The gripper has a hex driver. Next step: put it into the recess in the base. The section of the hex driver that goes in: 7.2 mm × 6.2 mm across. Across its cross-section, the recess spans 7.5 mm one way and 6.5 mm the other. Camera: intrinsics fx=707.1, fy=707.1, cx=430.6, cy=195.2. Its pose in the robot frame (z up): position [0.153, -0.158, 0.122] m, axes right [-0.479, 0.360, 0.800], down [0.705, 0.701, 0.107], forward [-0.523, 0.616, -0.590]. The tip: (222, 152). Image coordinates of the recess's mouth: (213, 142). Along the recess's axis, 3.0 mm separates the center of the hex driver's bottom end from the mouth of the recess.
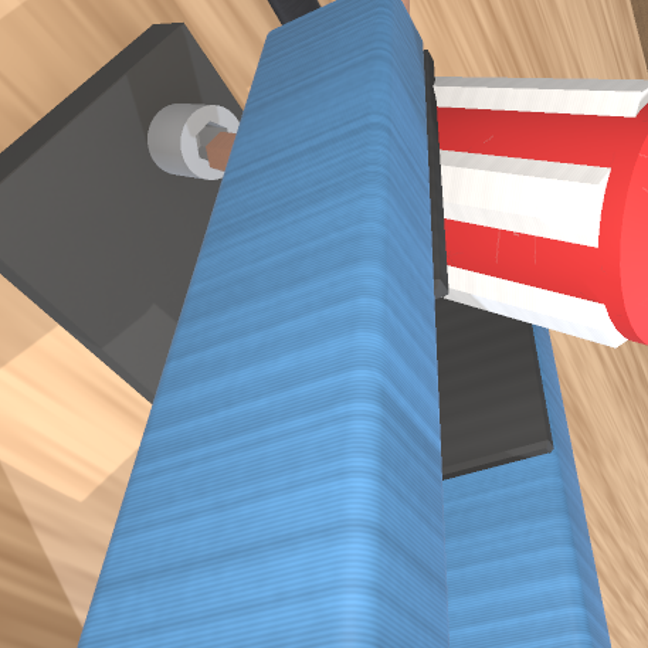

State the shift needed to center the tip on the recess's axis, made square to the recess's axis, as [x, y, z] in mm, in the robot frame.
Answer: [-1.2, -0.8, 0.0]
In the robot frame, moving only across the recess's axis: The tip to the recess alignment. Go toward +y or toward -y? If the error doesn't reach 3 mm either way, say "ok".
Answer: ok
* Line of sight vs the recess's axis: 36.4 degrees
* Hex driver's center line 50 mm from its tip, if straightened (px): (470, 180)
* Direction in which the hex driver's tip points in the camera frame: [-0.74, -0.12, 0.66]
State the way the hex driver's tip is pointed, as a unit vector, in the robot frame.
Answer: [-0.08, 0.06, -1.00]
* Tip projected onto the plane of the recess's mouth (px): (211, 151)
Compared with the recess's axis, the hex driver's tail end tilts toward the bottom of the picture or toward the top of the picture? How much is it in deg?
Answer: Down, 1.1 degrees
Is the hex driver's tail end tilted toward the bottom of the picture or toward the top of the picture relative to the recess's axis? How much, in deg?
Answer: Down, 1.1 degrees
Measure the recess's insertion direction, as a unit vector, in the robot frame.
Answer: [0.00, 0.00, -1.00]
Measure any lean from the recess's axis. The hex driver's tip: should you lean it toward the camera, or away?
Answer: toward
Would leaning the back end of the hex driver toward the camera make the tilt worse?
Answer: Yes
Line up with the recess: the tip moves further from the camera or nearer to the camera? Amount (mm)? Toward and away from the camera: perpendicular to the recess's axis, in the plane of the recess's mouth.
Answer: Further, 0.2 mm
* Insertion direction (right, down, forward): [-0.80, -0.11, 0.59]
